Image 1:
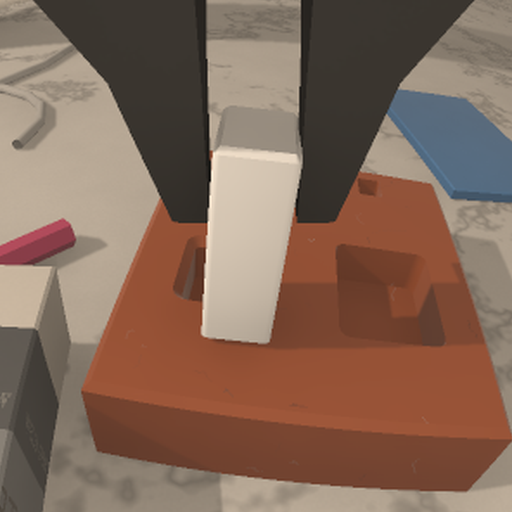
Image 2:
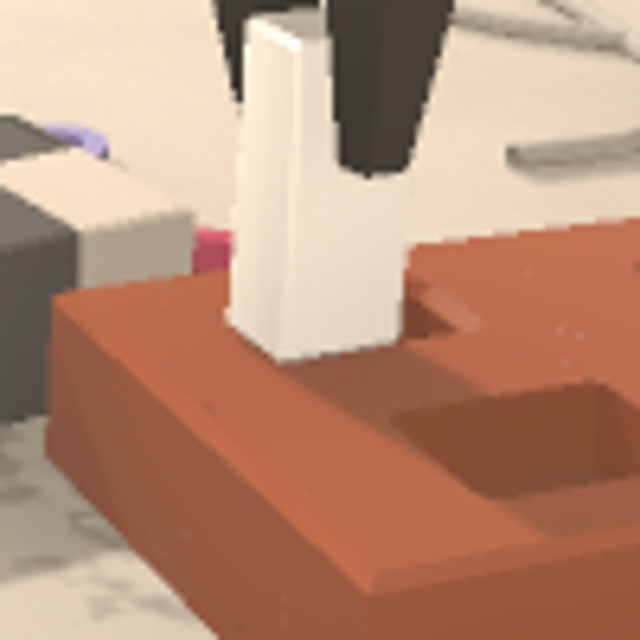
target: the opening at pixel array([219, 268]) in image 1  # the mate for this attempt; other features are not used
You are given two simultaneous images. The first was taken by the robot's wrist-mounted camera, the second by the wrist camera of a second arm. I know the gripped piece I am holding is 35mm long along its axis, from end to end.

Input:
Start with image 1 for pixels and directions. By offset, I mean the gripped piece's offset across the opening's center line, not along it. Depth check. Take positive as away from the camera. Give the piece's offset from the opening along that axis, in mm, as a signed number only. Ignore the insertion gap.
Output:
-11.7

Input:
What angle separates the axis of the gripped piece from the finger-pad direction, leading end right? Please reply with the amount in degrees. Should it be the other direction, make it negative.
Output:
-6

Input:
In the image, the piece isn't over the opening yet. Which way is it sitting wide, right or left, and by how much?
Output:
Right, 4.0 mm

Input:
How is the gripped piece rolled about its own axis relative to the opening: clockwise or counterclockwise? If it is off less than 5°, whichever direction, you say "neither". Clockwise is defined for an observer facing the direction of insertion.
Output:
neither

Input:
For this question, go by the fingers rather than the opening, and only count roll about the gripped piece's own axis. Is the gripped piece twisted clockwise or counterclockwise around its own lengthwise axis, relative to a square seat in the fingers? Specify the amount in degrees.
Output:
clockwise, 2°

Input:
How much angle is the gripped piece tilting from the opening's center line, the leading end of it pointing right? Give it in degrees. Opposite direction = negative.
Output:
0
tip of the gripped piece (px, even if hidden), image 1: (237, 311)
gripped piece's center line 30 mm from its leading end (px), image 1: (256, 158)
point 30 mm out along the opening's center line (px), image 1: (232, 125)
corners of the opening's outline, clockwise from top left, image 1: (196, 239), (254, 247), (246, 301), (181, 292)
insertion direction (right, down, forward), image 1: [-0.10, 0.77, 0.63]
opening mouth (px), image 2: (381, 311)
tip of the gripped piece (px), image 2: (312, 336)
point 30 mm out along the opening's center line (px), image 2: (404, 49)
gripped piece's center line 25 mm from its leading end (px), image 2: (329, 114)
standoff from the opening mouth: 0.5 mm
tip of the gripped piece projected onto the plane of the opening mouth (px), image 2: (312, 341)
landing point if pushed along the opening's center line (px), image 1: (237, 313)

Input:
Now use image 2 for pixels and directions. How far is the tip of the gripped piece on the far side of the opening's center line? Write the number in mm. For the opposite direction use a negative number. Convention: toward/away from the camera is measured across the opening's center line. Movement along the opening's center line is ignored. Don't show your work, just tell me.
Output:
-10.0

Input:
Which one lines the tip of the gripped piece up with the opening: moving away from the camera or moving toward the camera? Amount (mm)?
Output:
away, 10.0 mm
